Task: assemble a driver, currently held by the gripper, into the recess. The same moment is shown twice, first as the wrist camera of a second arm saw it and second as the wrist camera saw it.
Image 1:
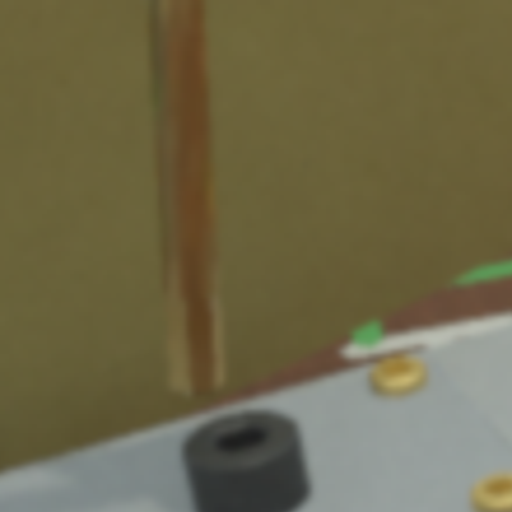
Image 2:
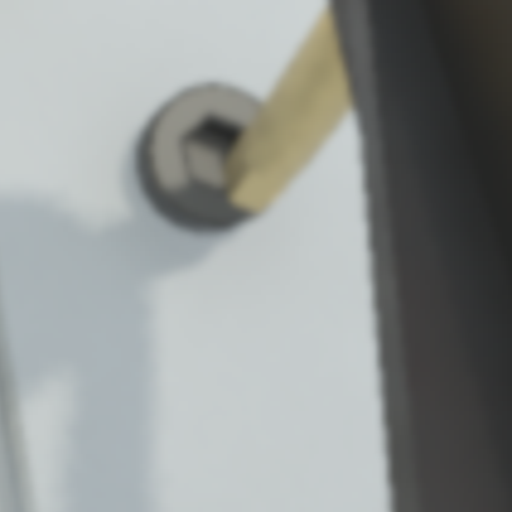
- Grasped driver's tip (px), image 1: [197, 386]
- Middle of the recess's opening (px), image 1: [240, 436]
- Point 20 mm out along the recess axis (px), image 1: [201, 252]
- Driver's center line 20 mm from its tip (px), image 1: [186, 191]
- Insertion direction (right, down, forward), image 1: [0.07, 0.89, 0.45]
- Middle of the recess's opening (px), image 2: [218, 153]
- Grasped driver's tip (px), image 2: [252, 181]
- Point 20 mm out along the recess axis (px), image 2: [270, 119]
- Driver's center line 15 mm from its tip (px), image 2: [289, 129]
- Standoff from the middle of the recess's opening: 6.9 mm
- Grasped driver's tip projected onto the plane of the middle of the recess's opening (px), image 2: [235, 190]
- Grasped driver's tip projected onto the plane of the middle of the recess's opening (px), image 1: [211, 448]
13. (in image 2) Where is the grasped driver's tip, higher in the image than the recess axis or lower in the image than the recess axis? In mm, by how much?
Lower, 3.0 mm
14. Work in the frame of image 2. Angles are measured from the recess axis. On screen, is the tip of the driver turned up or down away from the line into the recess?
down
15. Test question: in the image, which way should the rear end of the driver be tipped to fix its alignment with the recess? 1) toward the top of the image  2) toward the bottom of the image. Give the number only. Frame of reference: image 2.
2
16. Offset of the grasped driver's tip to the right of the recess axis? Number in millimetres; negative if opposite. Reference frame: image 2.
1.1
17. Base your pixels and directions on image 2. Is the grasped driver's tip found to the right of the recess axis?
Yes
